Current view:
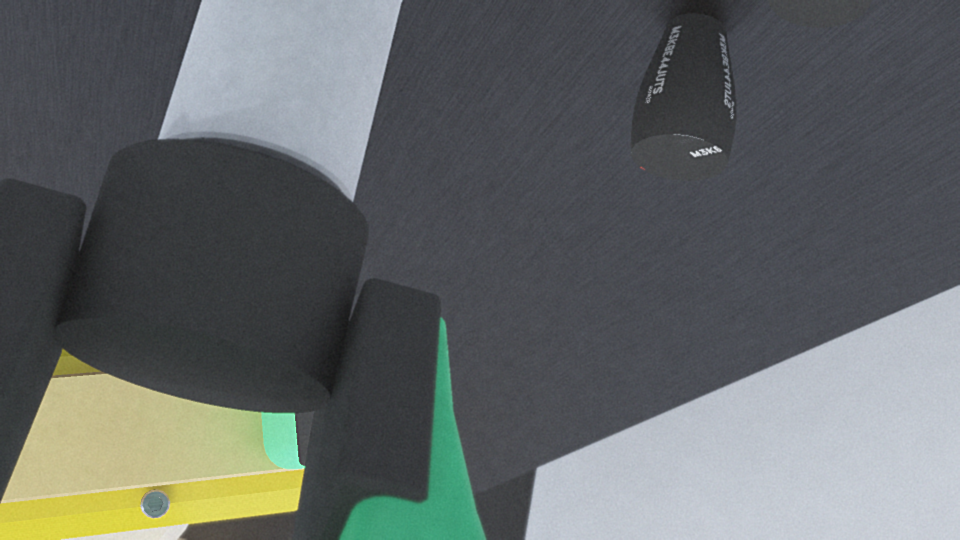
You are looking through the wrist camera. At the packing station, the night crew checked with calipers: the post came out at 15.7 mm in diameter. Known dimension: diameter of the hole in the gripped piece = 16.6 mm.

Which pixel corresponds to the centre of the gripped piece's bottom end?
(241, 202)

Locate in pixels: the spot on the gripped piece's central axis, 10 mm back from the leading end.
(207, 322)

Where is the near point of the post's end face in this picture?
(264, 144)

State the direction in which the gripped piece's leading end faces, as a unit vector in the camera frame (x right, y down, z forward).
[0.18, -0.91, 0.37]

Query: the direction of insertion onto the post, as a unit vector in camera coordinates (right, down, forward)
[0.18, -0.91, 0.37]

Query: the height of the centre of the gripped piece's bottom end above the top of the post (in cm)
0.19

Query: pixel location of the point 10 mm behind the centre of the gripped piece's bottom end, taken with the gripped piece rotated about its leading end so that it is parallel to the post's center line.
(207, 322)

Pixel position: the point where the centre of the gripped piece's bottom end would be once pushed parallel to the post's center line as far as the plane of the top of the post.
(247, 180)
